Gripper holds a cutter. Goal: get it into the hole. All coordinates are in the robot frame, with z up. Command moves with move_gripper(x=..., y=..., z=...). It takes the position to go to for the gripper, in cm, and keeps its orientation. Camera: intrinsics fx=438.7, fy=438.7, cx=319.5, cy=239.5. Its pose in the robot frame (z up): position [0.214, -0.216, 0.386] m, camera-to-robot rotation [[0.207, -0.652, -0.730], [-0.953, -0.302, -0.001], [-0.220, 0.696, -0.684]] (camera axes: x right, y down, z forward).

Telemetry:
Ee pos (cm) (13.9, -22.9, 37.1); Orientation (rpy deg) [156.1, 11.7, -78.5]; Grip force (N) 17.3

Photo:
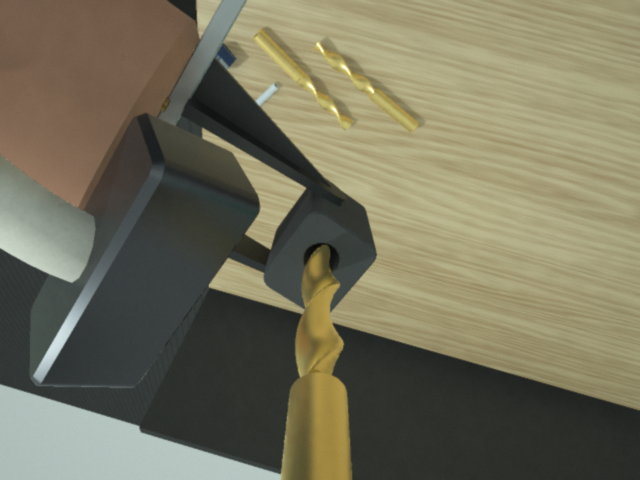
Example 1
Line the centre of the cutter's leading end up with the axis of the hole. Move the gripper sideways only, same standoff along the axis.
move_gripper(x=13.9, y=-22.9, z=37.1)
